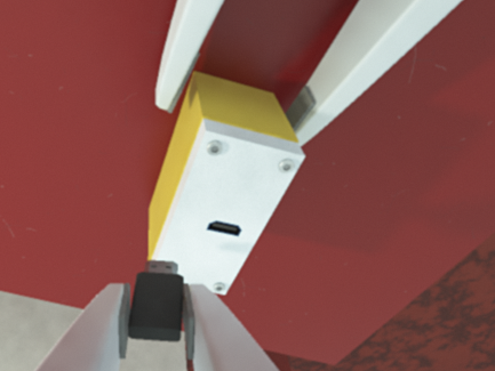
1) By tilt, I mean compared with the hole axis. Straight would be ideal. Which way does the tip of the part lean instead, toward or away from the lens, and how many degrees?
Away from the lens, 2°
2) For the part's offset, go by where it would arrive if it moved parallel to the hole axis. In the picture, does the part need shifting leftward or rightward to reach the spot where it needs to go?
It needs shifting rightward.
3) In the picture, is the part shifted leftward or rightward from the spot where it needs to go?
It's shifted leftward.
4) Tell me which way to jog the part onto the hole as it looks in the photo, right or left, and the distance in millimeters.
Right, 28.9 millimeters
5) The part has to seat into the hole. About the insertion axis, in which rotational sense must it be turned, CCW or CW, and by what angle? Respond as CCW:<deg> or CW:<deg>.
CW:15
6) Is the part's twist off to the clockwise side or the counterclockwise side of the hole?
counterclockwise
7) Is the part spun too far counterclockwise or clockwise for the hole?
Counterclockwise
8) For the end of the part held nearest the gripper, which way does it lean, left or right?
left
